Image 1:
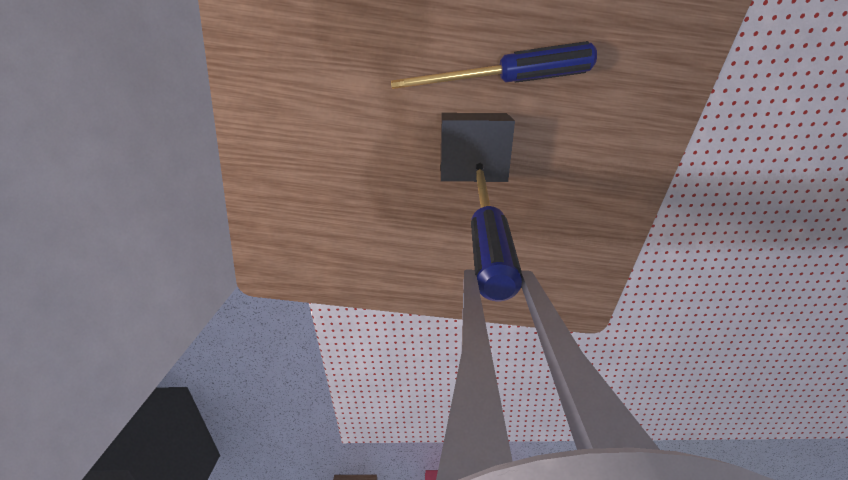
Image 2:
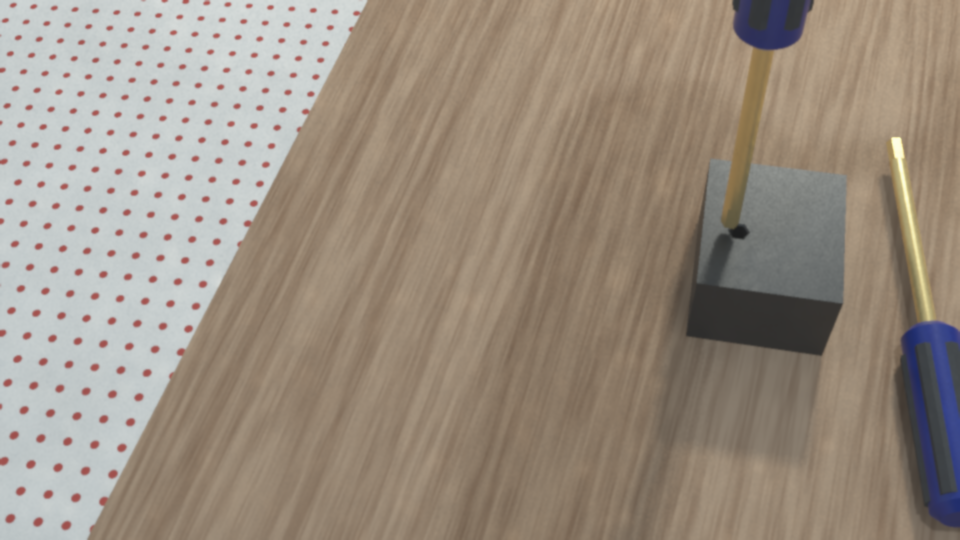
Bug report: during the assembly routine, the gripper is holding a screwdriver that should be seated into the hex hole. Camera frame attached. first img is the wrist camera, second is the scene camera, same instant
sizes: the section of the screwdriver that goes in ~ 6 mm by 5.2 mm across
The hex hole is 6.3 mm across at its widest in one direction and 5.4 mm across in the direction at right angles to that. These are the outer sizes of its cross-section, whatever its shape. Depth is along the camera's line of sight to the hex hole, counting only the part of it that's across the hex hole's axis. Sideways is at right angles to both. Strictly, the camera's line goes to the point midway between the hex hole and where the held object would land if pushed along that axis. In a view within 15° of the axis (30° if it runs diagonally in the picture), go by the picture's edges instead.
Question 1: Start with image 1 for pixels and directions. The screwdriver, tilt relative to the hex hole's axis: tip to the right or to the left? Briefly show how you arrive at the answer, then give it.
Tip at (479, 172)
50 mm back along its center line: (484, 197)
If it were straight, that would be at (487, 196)
The difference has a component of 4.1 px to the left
At about 1.57 px/mm, that's 4.1 / 1.57 = 2.6 mm
Its back end leans asin(2.6 / 50) = 3° that way, so its tip points to the right
=> right

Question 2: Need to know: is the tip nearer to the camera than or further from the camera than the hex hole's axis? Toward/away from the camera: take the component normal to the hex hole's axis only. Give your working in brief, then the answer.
Image 1: tip at (479, 172), hex hole at (479, 167)
Image 2: tip at (729, 222), hex hole at (738, 231)
Let g be the gap along the axis, d the offset away from image 1's camera, and s the offset to the right in image 1
s ≈ -1.6 mm
In image 1 it looks 4.1 mm out along the axis: 0.31 g + 0.95 d + 0.01 s = 4.1
In image 2 it looks 2.0 mm out along the axis: 0.6 g - 0.39 d - 0.7 s = 2.0
Solving: g = 3.5 mm, d = 3.2 mm
=> further

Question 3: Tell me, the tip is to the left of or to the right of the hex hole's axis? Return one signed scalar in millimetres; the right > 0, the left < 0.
-1.6

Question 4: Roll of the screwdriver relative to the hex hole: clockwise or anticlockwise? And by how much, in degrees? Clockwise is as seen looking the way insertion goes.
0°
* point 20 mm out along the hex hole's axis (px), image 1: (482, 175)
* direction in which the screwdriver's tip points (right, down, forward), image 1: [0.07, -0.48, 0.88]
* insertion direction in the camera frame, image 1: [0.02, -0.46, 0.89]
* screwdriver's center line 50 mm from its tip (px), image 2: (750, 117)
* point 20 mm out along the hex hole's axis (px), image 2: (747, 194)
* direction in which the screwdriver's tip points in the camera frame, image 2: [0.05, 0.61, 0.79]
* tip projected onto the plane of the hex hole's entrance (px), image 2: (728, 229)
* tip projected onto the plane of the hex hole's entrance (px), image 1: (479, 171)

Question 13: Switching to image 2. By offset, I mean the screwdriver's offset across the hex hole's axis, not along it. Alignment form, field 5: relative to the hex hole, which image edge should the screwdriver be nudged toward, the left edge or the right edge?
Right edge

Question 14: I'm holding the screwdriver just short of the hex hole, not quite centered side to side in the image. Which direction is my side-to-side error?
Leftward.
